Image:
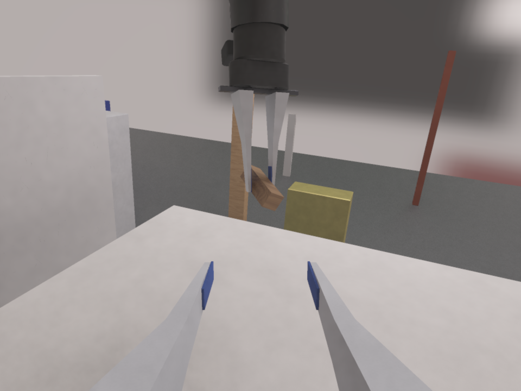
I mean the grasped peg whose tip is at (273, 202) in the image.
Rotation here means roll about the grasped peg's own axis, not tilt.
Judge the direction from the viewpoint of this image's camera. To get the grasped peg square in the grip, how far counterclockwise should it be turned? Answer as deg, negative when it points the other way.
25

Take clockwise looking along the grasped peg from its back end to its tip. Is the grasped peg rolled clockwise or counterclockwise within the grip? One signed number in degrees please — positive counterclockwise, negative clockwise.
25

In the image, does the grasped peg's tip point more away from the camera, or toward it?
Toward
